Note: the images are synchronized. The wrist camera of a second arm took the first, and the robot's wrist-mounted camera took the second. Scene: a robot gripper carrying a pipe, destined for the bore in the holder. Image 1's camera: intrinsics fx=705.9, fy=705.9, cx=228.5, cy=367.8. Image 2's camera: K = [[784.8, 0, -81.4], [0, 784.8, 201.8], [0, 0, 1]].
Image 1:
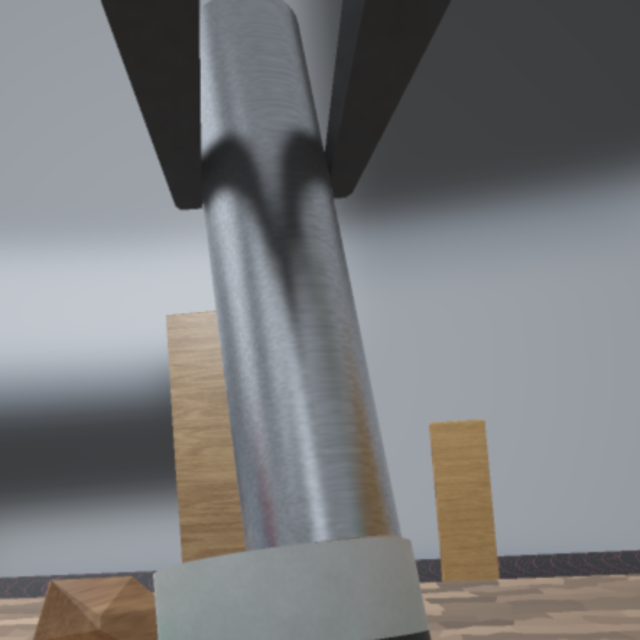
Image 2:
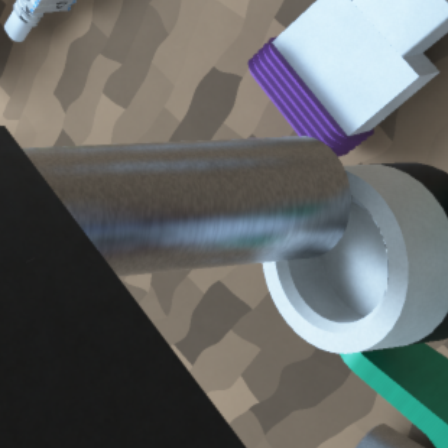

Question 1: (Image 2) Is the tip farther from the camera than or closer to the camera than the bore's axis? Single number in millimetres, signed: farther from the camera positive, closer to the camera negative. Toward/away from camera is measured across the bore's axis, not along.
+3
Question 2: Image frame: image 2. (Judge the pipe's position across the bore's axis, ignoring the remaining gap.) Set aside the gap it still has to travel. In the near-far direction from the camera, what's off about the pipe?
It's too far from the camera.
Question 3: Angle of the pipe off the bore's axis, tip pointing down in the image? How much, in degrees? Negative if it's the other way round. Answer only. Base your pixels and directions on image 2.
0.0
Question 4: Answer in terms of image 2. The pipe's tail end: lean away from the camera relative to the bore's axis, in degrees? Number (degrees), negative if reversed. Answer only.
0.0
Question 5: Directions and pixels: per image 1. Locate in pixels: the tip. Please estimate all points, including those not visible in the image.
[323, 548]
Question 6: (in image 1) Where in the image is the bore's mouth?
[281, 559]
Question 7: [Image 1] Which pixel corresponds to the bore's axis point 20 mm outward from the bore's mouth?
[264, 441]
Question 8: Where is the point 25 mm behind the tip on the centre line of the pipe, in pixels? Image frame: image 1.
[302, 417]
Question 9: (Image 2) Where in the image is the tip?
[301, 197]
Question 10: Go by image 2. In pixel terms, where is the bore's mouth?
[326, 259]
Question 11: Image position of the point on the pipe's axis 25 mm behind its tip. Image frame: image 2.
[208, 203]
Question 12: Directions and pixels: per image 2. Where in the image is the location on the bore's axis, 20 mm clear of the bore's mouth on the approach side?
[252, 267]
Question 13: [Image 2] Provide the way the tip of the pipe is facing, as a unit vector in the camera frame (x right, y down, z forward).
[0.96, -0.06, 0.28]
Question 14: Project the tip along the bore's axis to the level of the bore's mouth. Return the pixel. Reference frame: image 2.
[308, 196]
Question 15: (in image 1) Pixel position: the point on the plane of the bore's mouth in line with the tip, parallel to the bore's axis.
[325, 560]
